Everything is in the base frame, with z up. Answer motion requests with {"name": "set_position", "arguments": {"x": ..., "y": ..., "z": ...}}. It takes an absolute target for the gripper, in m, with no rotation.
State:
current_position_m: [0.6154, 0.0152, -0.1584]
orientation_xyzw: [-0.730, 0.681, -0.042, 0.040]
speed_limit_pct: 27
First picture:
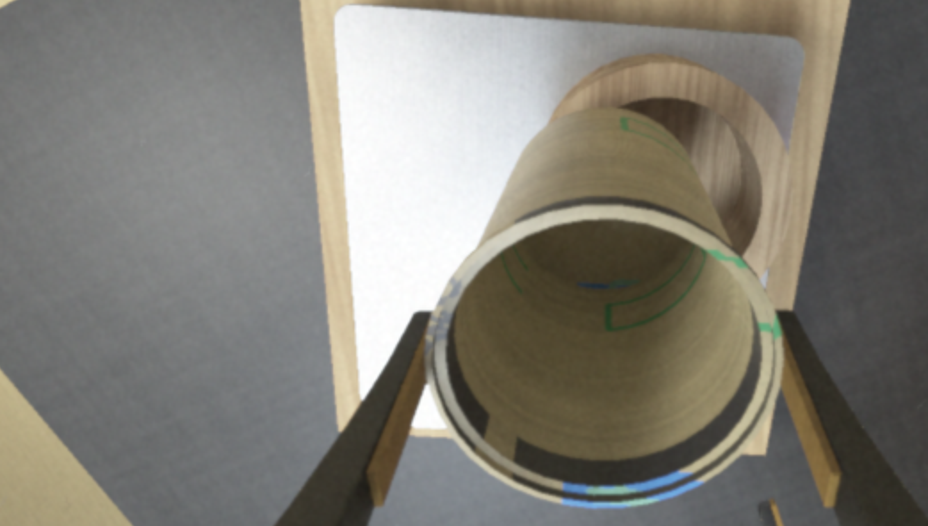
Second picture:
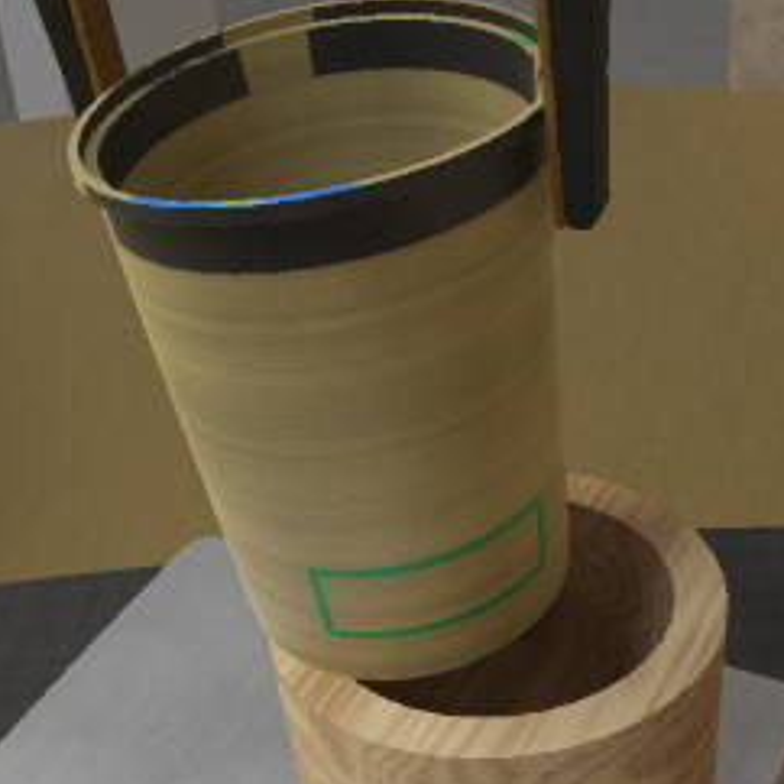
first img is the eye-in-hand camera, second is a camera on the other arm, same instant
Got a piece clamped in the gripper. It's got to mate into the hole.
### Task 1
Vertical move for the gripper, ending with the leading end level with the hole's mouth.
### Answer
{"name": "set_position", "arguments": {"x": 0.6154, "y": 0.0152, "z": -0.1610}}
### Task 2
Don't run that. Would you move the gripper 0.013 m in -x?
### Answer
{"name": "set_position", "arguments": {"x": 0.6024, "y": 0.0152, "z": -0.1584}}
